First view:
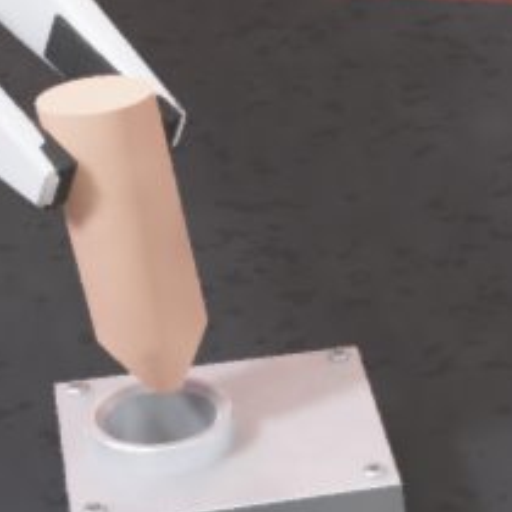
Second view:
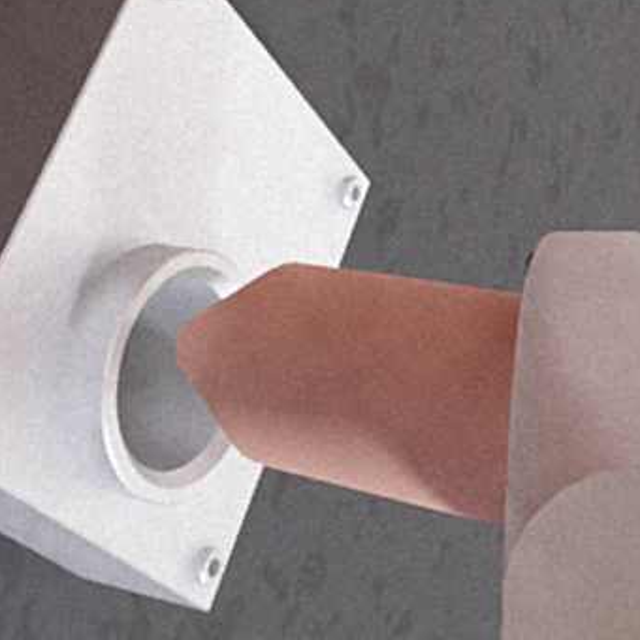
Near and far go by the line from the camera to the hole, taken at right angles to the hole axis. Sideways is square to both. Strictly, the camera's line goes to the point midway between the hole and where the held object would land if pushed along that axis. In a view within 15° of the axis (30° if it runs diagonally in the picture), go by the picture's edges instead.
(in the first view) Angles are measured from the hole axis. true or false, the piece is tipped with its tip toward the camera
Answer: true
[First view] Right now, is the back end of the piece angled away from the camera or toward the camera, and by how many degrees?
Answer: Away from the camera, 5.5 degrees
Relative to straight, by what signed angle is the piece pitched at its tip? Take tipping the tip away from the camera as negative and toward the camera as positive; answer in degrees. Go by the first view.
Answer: +5.5°
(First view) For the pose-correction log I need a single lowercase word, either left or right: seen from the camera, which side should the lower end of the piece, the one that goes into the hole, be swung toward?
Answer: left
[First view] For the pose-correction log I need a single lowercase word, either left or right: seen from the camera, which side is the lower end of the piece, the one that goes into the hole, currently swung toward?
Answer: right
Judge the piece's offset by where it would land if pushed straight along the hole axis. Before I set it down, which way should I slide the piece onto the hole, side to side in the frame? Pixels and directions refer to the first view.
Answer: Left
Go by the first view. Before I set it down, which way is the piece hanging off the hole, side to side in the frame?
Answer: Right
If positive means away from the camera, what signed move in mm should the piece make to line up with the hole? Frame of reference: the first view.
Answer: -6 mm
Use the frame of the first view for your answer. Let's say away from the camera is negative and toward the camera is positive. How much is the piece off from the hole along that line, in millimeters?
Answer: -6 mm
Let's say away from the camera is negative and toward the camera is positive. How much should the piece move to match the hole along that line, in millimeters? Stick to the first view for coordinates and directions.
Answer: +6 mm
